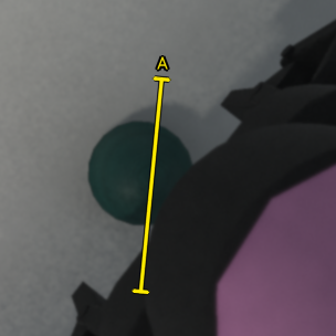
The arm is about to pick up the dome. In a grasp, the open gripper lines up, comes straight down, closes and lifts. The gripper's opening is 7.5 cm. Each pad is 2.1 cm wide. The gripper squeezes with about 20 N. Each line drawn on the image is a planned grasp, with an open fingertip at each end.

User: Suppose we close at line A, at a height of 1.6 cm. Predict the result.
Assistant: It slips out of the fingers as they lift.
